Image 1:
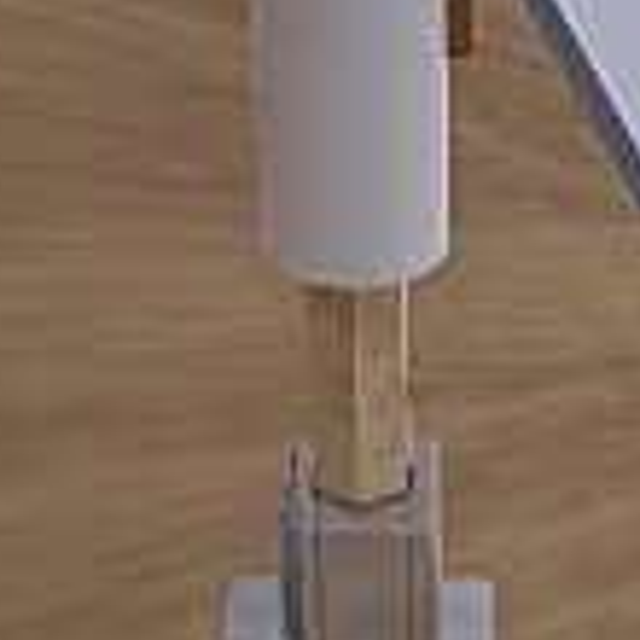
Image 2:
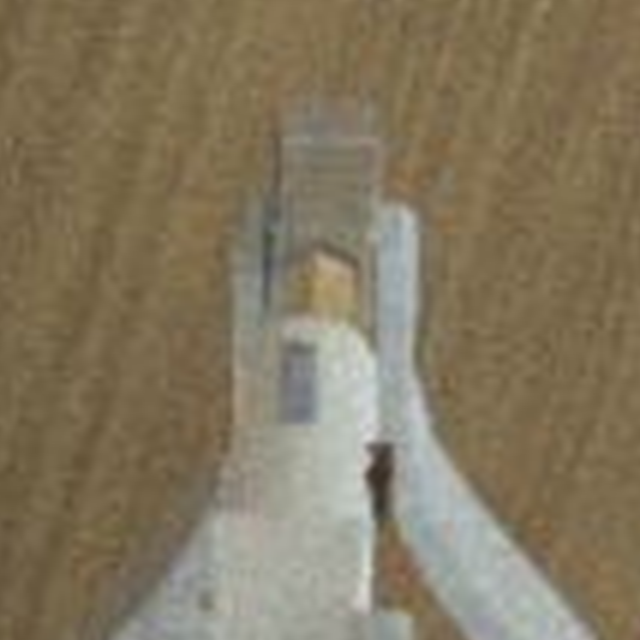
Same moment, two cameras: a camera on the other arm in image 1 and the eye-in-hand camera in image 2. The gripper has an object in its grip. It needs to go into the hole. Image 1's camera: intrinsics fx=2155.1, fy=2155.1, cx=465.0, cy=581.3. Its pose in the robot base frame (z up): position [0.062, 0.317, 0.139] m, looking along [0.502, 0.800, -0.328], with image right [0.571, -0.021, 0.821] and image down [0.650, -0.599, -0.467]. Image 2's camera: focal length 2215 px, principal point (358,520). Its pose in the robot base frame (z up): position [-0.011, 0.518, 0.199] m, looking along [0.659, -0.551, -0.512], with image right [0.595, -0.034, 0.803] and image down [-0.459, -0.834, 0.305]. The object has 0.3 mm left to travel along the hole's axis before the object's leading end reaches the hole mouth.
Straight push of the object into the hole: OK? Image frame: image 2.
Yes. It's lined up and straight, so guide it straight in.
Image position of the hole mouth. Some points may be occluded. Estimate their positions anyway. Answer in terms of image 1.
(362,479)
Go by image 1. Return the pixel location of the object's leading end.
(362,475)
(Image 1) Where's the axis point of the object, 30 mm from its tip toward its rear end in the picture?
(350,18)
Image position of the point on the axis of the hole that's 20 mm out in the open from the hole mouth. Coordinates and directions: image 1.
(354,190)
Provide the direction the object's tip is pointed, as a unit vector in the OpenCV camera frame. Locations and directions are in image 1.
[-0.01, 0.80, 0.60]
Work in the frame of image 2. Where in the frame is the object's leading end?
(318,282)
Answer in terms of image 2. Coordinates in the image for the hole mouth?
(318,280)
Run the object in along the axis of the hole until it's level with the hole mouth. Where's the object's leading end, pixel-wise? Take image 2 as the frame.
(318,281)
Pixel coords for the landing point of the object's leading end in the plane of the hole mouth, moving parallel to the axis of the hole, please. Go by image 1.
(362,479)
